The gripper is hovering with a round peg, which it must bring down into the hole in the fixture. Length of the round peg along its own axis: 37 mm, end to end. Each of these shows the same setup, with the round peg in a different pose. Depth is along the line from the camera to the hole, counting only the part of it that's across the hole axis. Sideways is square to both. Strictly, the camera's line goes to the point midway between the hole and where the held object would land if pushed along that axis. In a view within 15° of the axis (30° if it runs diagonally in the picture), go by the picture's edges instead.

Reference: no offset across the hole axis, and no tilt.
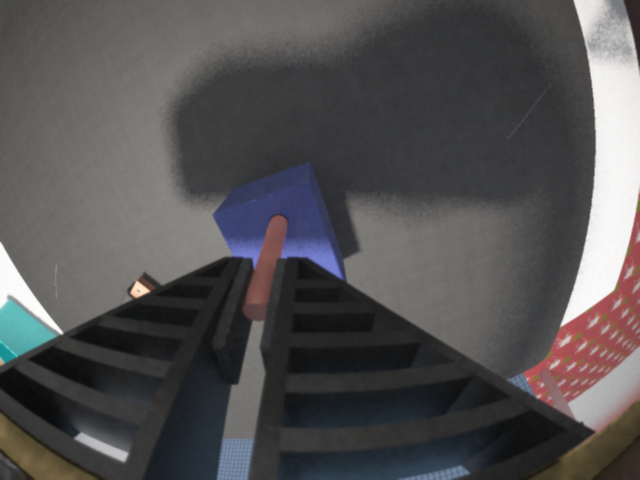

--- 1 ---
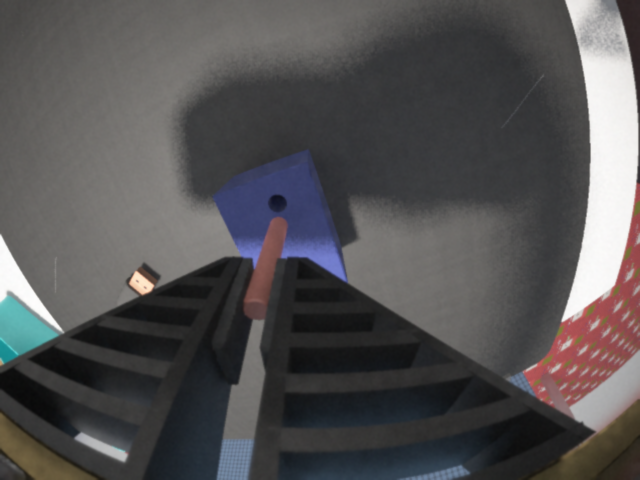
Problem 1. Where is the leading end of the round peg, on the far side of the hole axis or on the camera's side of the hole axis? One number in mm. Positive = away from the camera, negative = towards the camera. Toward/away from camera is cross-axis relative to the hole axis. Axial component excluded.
4.7
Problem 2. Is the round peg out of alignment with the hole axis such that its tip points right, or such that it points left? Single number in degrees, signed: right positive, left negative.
0
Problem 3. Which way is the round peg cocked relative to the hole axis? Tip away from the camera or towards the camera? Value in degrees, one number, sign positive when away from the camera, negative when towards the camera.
0
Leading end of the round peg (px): [279, 224]

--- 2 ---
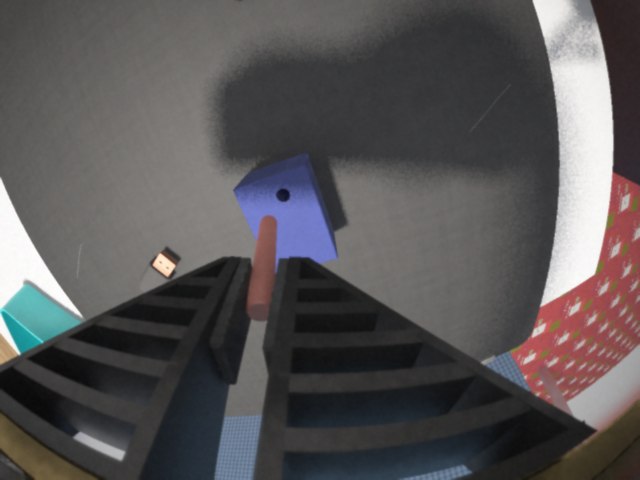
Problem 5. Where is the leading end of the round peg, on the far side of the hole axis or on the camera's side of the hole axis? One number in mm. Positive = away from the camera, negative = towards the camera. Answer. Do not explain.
-1.5
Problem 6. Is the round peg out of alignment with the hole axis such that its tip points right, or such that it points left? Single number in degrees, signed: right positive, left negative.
-5
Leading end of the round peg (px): [268, 222]

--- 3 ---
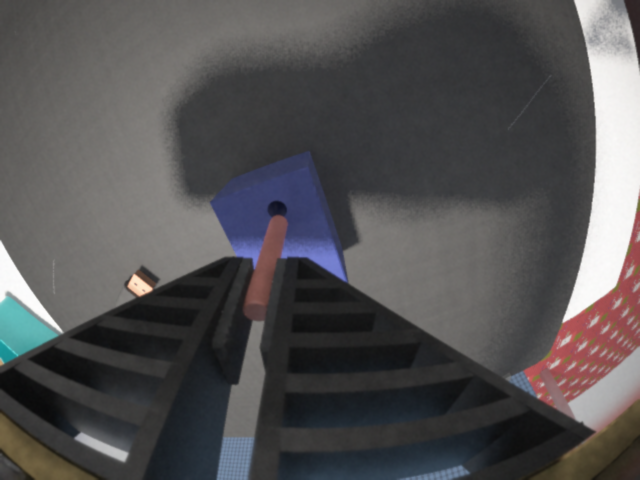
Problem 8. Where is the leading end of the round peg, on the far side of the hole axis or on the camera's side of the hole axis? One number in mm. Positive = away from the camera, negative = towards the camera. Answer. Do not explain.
3.7
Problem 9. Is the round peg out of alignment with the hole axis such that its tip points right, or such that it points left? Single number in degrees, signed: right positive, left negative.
0
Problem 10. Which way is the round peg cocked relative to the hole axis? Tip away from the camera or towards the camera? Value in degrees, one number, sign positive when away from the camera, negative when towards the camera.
0
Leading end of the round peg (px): [278, 223]

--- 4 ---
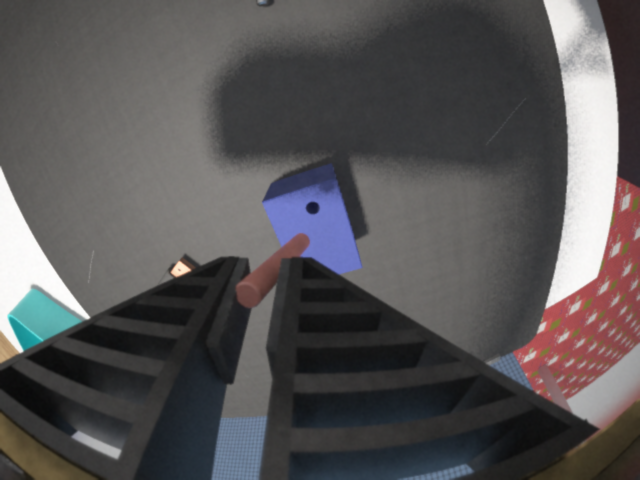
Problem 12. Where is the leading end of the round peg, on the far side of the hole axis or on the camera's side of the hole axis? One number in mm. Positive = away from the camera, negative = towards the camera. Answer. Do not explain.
-1.9
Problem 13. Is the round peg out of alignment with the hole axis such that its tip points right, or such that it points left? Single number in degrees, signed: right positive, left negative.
13
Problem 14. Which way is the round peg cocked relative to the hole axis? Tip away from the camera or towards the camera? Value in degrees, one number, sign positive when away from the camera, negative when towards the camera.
13
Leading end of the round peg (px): [301, 241]

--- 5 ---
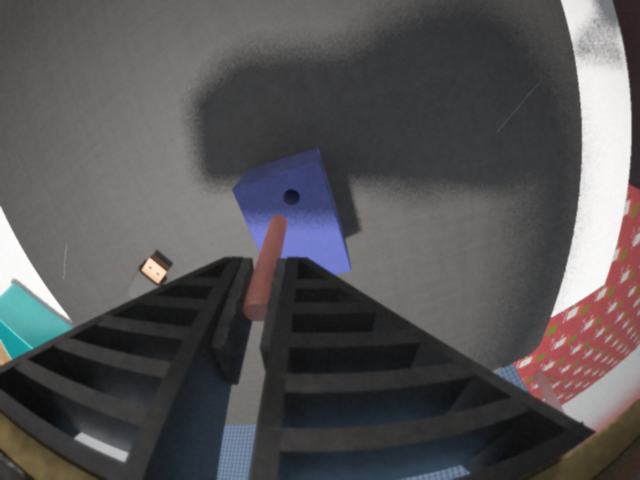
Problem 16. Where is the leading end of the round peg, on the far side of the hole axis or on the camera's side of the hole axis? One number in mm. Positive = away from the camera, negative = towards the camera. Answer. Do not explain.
3.3
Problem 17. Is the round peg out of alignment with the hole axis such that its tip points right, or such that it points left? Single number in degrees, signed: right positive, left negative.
0
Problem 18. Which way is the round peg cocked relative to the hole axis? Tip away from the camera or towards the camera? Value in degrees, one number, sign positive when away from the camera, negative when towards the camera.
0
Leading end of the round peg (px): [278, 222]

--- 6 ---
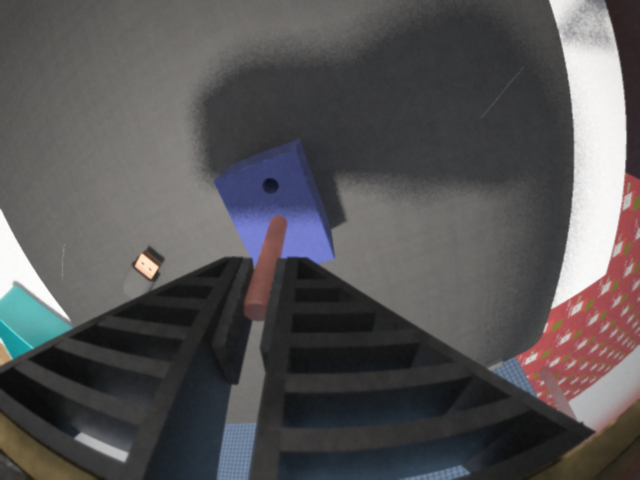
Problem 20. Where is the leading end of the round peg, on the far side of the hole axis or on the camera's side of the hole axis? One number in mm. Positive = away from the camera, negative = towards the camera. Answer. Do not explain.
4.1
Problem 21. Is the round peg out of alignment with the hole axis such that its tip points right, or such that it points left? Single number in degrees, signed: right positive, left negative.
0
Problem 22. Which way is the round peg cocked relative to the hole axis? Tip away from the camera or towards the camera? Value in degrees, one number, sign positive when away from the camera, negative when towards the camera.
0
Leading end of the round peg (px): [278, 223]

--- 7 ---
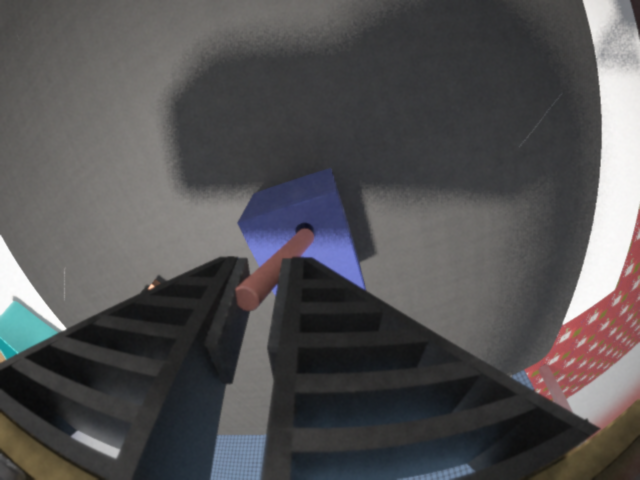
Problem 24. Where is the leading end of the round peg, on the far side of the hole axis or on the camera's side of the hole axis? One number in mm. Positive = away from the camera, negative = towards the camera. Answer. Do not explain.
1.0
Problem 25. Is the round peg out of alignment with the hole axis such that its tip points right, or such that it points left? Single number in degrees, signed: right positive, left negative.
16
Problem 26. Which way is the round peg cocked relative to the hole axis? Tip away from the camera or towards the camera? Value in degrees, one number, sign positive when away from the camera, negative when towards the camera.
10
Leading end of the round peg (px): [306, 236]
